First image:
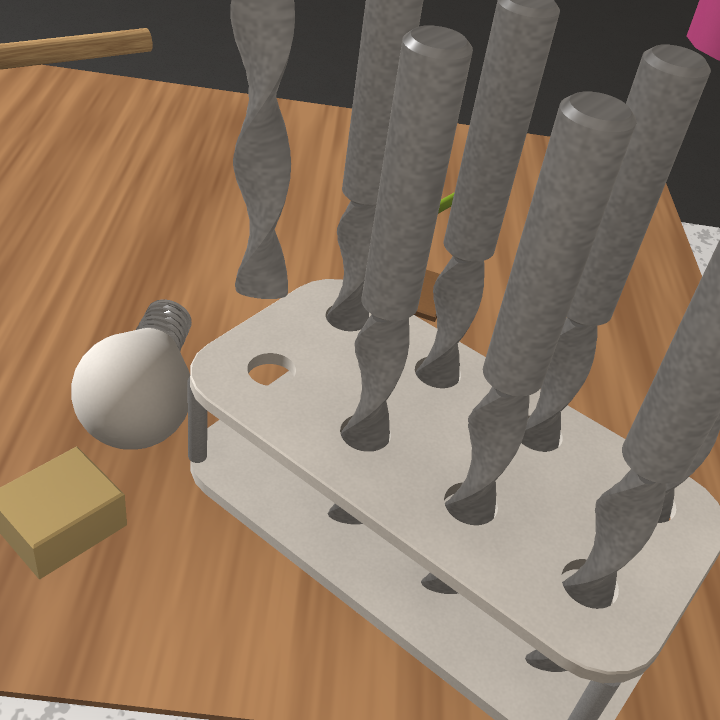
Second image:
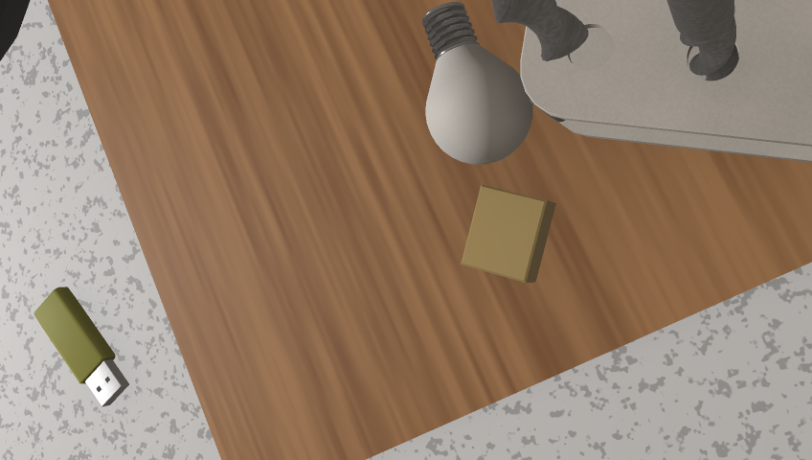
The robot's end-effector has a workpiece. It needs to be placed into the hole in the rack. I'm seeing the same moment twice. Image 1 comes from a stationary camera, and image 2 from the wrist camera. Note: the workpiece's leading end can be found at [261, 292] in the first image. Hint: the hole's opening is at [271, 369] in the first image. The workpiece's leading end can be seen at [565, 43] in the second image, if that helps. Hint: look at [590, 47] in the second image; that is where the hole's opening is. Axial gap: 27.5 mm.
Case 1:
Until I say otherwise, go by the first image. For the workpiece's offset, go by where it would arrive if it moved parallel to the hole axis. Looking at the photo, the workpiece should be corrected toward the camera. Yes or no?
No

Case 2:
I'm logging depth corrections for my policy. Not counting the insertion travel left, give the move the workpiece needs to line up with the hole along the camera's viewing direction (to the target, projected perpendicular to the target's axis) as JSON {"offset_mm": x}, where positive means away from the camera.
{"offset_mm": 5}

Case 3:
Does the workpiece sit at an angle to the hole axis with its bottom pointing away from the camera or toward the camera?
toward

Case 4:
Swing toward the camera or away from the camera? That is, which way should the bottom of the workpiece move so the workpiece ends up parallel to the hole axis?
away
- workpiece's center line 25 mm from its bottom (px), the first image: [262, 191]
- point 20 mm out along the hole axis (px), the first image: [276, 306]
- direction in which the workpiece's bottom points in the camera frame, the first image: [-0.07, 0.79, 0.61]
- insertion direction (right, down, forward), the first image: [-0.12, 0.74, 0.66]
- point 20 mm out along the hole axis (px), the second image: [574, 27]
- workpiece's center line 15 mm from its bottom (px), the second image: [544, 24]
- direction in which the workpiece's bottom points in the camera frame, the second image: [0.45, 0.08, 0.89]
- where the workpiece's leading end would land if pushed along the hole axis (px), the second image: [587, 69]
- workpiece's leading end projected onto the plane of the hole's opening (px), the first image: [256, 380]
